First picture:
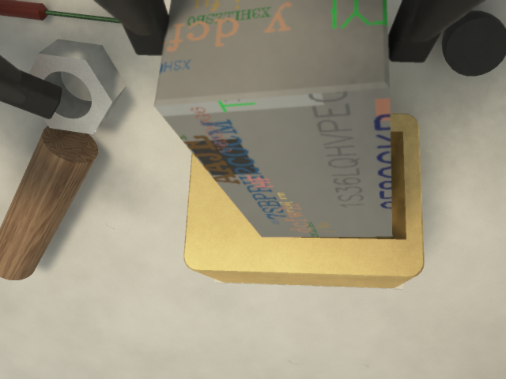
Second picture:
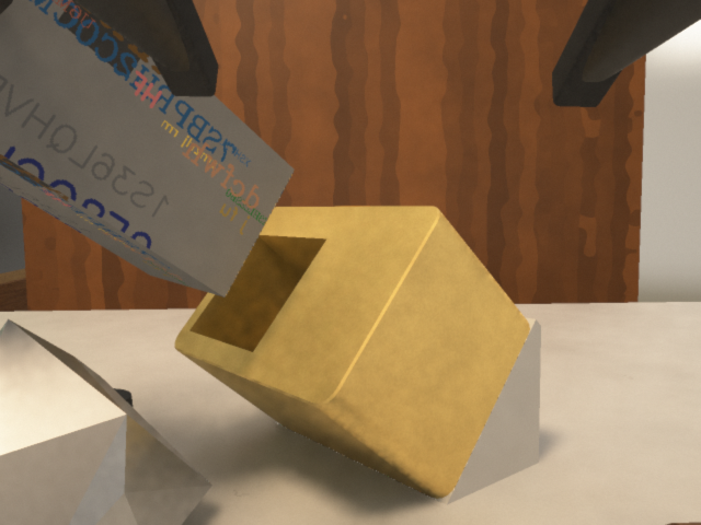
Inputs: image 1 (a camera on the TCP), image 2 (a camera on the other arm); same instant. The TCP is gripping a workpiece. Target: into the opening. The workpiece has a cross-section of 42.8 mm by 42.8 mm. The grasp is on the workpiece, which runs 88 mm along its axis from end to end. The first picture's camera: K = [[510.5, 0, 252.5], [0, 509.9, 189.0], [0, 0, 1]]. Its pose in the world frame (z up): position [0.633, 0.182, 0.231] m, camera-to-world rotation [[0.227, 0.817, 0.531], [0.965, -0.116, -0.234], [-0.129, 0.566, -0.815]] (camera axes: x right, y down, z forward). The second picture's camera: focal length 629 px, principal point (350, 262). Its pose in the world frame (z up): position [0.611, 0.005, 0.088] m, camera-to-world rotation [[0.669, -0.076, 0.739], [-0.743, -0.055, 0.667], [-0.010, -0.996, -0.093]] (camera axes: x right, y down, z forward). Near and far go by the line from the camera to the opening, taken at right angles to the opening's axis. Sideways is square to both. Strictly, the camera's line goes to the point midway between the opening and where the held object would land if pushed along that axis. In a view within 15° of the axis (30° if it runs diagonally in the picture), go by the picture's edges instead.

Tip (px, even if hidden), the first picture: (326, 177)
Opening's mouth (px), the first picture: (347, 183)
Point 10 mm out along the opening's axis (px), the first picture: (348, 176)
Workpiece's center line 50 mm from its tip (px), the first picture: (302, 102)
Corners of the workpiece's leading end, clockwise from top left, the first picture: (271, 128), (386, 121), (389, 234), (264, 235)
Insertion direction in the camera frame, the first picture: [0.15, 0.25, 0.96]
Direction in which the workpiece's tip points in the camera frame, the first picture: [0.25, 0.37, 0.90]
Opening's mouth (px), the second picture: (255, 286)
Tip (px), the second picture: (220, 226)
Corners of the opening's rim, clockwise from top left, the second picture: (257, 234), (327, 238), (252, 352), (189, 330)
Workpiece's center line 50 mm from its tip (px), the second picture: (83, 124)
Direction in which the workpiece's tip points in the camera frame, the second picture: [0.57, 0.49, 0.66]
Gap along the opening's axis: 2.64 cm
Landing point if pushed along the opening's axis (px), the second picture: (276, 276)
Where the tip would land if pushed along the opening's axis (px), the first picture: (326, 196)
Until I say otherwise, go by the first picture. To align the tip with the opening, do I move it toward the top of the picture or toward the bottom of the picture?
Up
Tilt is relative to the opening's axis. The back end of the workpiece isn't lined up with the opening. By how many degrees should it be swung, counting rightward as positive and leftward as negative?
+6°
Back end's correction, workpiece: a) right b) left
a
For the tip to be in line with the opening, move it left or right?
Right
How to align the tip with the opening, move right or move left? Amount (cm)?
Right, 0.83 cm
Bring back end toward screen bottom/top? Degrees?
Toward screen bottom, 7°
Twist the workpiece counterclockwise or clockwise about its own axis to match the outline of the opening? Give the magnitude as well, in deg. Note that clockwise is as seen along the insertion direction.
0°
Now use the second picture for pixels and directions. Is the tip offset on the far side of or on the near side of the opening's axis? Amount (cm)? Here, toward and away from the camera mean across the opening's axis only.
Near side, 0.63 cm
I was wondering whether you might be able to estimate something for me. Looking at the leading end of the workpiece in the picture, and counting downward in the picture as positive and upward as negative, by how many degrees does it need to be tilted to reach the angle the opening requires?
+5°
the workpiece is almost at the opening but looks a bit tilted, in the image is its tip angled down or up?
its tip is angled up.
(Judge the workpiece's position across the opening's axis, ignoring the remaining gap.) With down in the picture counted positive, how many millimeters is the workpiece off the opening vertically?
-7.3 mm
